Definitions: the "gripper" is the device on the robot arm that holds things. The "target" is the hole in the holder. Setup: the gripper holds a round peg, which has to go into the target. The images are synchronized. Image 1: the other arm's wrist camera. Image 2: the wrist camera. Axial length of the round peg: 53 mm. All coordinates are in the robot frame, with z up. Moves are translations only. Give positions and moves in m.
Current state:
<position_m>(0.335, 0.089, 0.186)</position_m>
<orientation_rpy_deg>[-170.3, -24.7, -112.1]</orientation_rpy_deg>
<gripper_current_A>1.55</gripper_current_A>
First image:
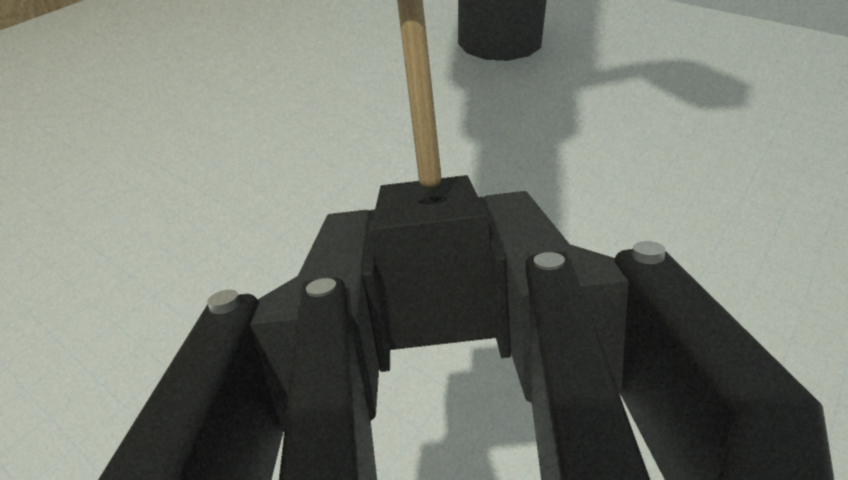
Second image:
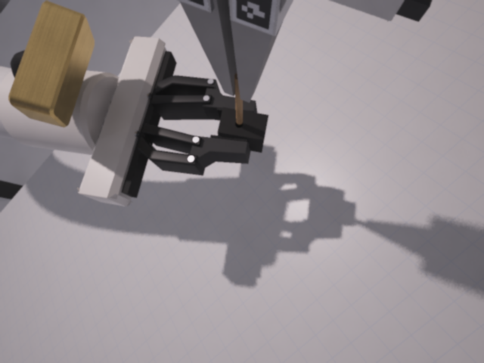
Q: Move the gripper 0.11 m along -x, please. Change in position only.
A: (-0.110, 0.000, 0.000)
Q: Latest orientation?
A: [-170.3, -24.7, -112.1]
